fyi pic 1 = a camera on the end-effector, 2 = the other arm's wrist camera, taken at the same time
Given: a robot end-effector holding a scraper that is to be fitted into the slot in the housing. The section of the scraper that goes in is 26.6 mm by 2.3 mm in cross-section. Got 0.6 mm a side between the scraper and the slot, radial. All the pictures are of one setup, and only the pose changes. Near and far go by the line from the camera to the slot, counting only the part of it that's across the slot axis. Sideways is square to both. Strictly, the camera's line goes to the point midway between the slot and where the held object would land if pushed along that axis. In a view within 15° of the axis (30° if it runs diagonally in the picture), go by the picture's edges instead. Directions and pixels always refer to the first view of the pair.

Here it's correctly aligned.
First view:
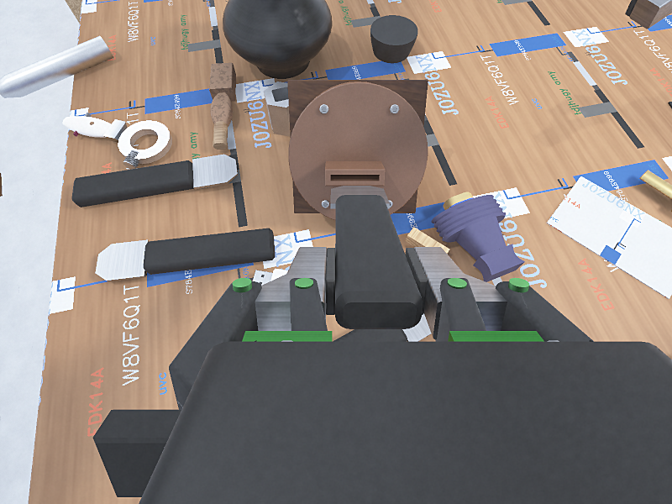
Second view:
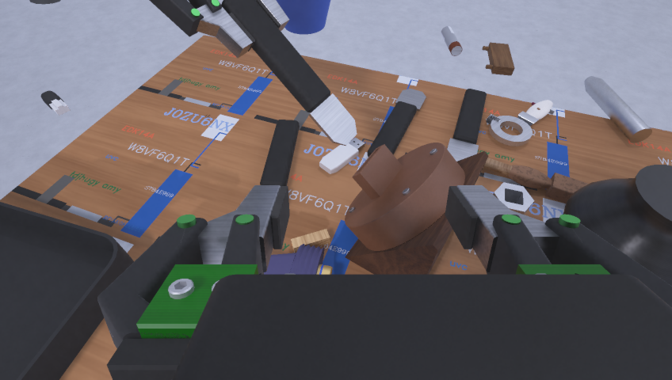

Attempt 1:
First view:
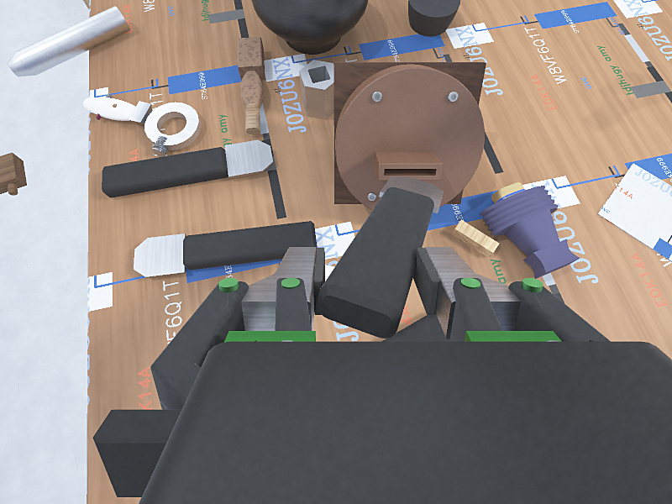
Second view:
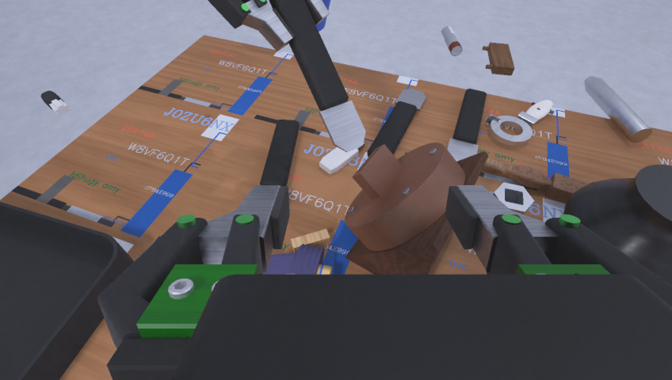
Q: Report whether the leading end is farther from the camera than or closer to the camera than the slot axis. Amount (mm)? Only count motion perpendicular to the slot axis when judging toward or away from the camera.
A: farther, 1.6 mm
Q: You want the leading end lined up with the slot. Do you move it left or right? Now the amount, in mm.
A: left, 1.6 mm
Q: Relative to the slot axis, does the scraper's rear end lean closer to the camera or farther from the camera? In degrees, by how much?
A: closer, 12 degrees
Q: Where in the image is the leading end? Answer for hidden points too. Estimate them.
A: [418, 181]
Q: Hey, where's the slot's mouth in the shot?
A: [410, 172]

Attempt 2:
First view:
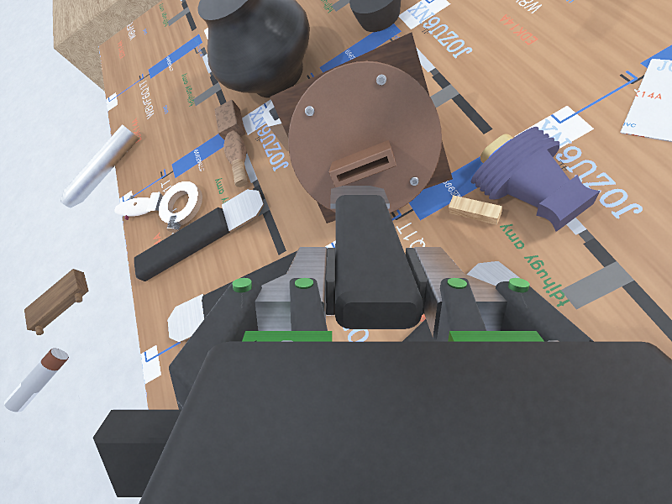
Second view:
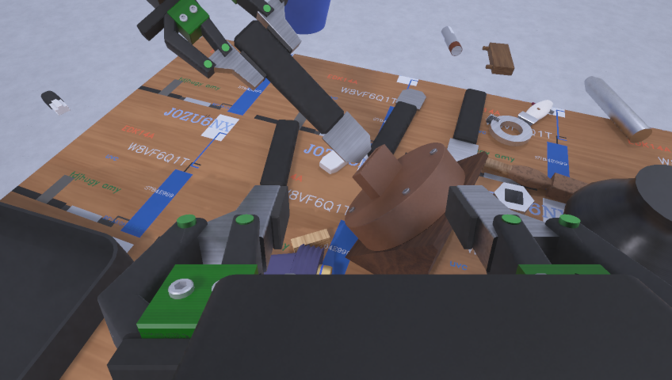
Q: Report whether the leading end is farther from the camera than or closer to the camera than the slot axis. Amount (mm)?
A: farther, 8.9 mm
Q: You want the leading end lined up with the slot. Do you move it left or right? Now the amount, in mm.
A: right, 2.4 mm
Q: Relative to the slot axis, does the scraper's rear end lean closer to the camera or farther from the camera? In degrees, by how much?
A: closer, 2 degrees
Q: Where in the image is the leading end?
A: [356, 186]
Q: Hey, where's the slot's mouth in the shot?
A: [362, 169]
